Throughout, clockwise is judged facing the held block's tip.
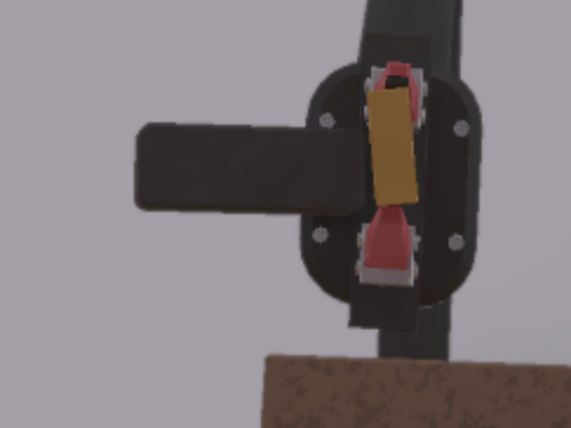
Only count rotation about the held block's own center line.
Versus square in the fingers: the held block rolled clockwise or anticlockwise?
anticlockwise
